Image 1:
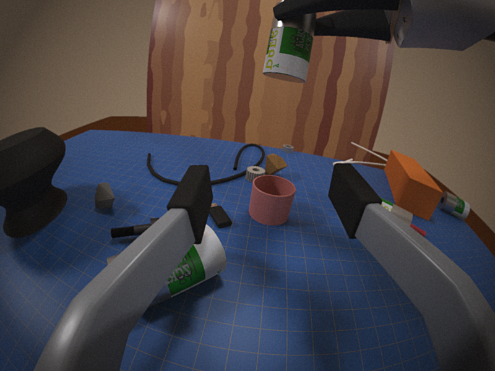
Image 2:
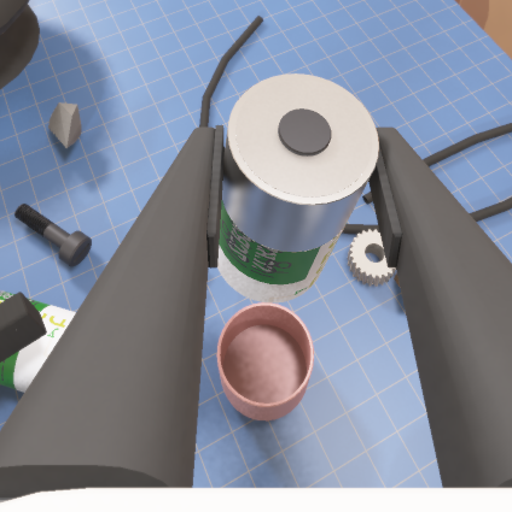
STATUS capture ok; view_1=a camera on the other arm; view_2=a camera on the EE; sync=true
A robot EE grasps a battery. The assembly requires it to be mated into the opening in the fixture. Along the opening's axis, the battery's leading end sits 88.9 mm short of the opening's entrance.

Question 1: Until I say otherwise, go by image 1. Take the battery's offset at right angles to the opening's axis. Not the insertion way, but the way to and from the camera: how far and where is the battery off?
2.9 mm too far from the camera
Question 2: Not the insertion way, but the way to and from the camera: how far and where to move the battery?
2.9 mm closer to the camera
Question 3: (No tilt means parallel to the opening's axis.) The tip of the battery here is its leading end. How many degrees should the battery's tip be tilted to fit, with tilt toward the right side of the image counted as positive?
2°
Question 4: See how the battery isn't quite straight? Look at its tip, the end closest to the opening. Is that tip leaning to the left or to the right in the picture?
Left
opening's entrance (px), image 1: (274, 184)
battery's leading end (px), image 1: (284, 77)
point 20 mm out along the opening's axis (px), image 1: (278, 163)
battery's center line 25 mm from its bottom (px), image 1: (289, 48)
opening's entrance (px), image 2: (265, 352)
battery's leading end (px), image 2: (269, 245)
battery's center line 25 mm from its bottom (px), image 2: (281, 207)
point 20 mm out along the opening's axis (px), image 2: (266, 338)
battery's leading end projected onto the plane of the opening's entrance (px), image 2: (265, 331)
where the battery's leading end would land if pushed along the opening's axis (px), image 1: (266, 181)
